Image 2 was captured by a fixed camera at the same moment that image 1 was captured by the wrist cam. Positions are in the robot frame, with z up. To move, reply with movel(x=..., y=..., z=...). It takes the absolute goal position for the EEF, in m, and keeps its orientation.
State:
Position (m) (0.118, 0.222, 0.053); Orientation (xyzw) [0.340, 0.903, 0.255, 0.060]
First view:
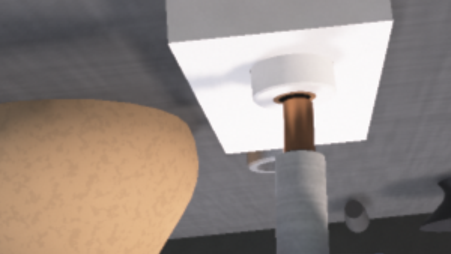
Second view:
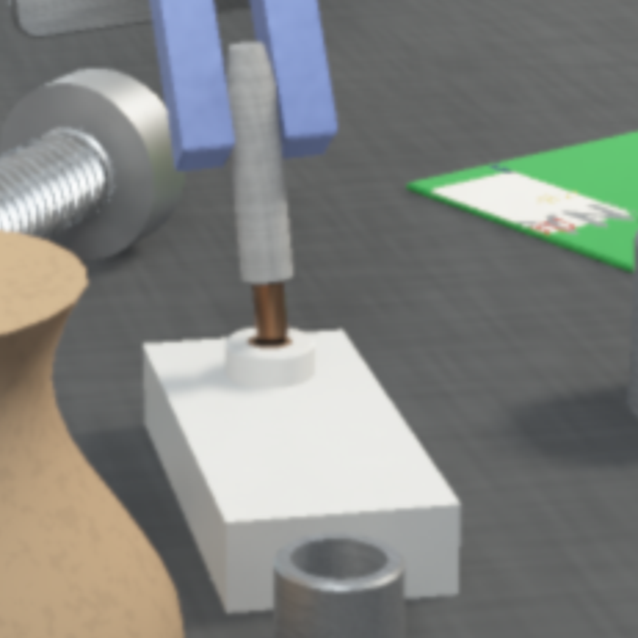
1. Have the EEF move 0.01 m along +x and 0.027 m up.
movel(x=0.128, y=0.222, z=0.080)
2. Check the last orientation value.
[0.340, 0.903, 0.255, 0.060]
